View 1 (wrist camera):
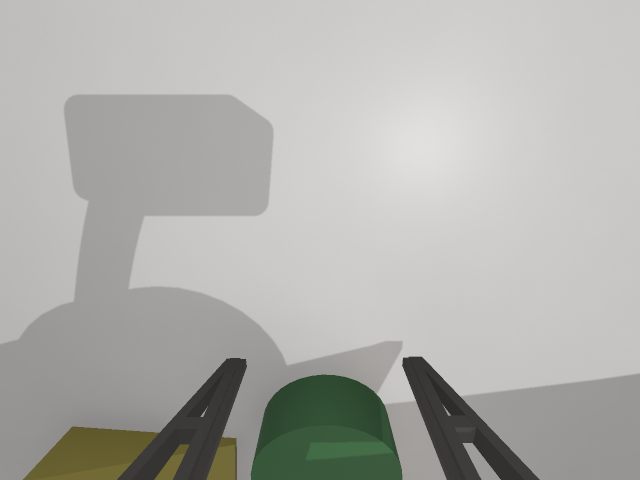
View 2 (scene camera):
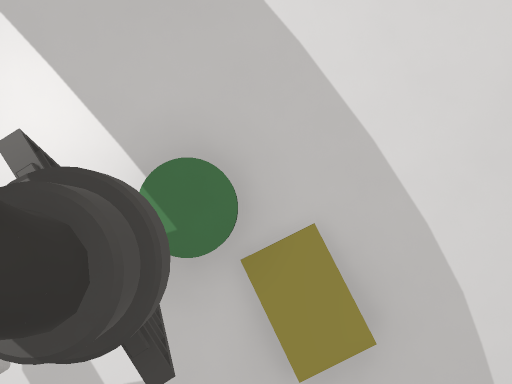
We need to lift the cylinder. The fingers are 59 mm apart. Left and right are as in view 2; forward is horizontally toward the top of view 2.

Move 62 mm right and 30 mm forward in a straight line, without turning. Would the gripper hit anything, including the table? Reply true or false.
true
